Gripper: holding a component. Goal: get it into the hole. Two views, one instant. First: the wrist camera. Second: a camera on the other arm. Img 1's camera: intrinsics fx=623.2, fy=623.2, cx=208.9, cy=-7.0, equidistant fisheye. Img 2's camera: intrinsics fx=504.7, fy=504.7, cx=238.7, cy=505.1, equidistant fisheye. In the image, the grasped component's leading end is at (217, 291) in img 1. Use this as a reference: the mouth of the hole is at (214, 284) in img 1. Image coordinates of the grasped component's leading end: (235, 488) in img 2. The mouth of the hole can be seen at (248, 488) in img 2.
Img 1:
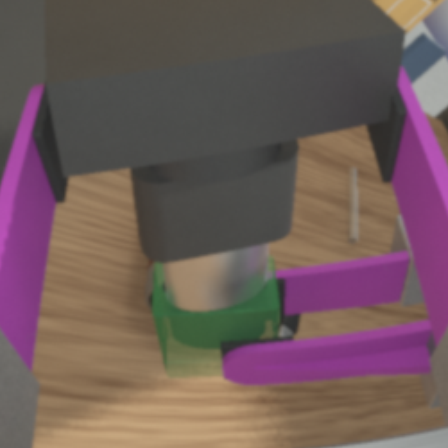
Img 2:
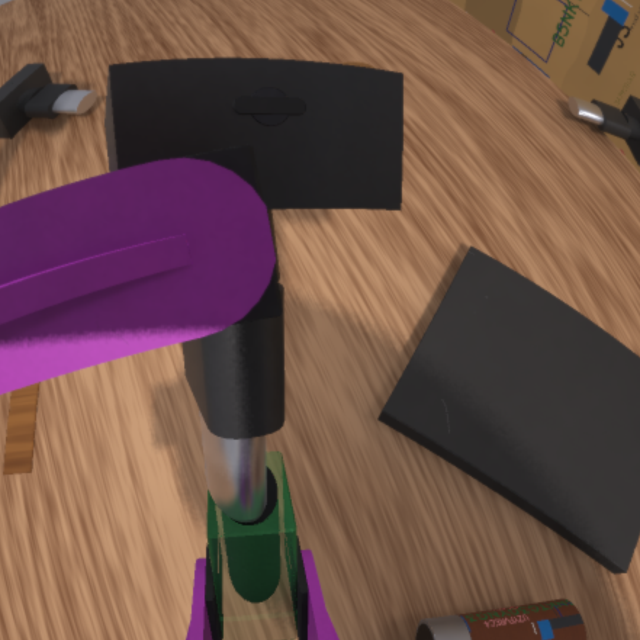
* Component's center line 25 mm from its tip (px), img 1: (215, 219)
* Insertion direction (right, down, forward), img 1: [0.06, 0.89, 0.45]
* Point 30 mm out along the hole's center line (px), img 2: (236, 349)
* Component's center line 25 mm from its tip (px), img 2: (228, 375)
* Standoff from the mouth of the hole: 0.7 mm
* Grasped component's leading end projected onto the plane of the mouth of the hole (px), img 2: (235, 491)
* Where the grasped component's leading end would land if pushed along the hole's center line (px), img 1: (217, 292)
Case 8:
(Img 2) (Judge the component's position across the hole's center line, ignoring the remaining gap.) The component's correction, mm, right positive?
2.6 mm
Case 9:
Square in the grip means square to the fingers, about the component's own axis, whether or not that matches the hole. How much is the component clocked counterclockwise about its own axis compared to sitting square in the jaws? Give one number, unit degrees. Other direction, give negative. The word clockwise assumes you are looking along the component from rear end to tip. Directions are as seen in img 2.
+13
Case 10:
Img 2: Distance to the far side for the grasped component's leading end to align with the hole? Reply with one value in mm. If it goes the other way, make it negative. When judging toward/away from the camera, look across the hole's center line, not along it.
+0.5
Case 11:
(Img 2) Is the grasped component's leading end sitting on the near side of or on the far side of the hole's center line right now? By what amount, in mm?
Near side, 0.5 mm
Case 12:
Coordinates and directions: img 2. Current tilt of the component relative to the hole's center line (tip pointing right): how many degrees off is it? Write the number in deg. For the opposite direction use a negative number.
-2
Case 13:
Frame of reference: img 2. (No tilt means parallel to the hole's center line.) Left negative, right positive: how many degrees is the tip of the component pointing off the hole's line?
-2°
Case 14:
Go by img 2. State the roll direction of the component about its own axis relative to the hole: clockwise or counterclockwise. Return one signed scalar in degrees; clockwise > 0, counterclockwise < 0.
-13
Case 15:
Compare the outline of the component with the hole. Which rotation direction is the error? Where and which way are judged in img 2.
Counterclockwise
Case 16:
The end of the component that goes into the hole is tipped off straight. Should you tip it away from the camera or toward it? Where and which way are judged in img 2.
toward
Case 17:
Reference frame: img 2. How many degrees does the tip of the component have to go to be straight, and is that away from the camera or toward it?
2°, toward the camera
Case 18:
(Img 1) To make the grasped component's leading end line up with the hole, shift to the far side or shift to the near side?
Far side
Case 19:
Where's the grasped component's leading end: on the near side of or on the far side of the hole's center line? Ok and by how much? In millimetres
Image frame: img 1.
Near side, 2.6 mm
